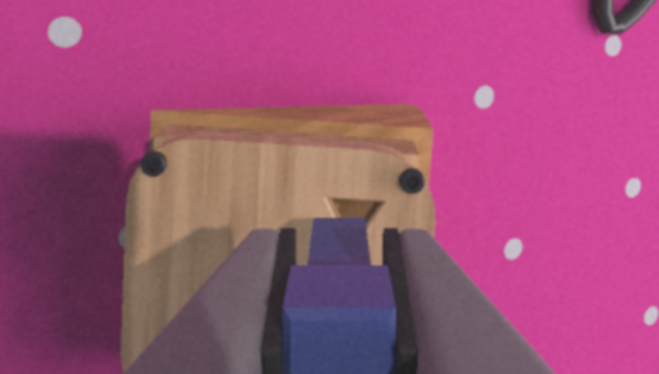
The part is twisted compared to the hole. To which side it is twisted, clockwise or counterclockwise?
Counterclockwise
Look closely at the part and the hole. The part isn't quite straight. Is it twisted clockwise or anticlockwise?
anticlockwise
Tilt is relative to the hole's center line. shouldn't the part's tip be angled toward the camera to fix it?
yes
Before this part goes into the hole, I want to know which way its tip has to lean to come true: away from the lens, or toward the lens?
Toward the lens
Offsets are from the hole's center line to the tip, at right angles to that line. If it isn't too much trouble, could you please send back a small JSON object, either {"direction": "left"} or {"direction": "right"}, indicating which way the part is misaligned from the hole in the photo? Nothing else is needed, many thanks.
{"direction": "left"}
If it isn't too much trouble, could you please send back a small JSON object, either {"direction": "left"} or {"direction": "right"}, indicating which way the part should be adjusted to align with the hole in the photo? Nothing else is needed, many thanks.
{"direction": "right"}
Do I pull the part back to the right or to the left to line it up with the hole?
right
